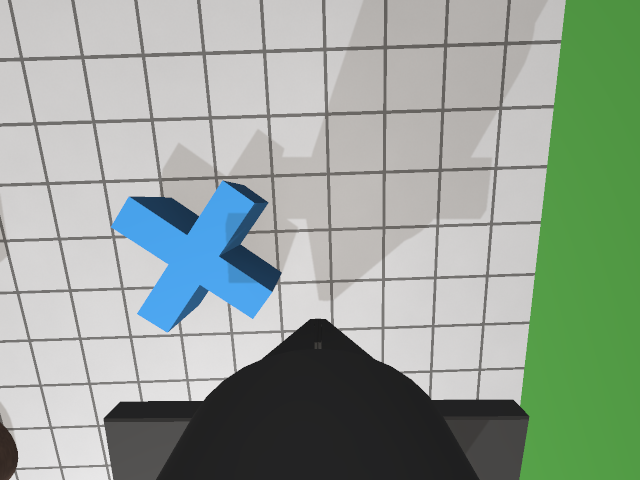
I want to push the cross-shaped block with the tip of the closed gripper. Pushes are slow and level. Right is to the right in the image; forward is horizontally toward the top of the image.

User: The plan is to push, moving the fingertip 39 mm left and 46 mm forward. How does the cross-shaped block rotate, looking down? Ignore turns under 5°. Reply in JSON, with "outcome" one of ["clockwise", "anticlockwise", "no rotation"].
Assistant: {"outcome": "anticlockwise"}
